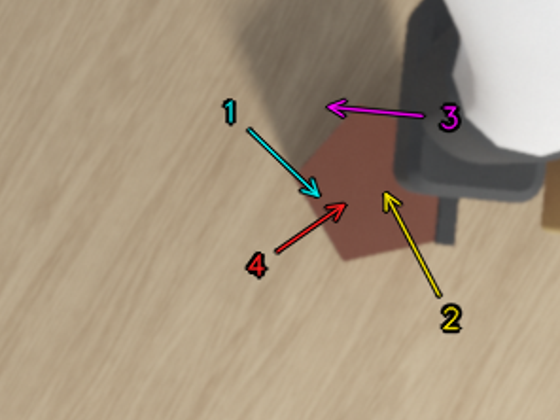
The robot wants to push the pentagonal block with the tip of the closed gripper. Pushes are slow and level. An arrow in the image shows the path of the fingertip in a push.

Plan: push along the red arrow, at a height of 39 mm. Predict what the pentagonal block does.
It slides along with almost no turn.
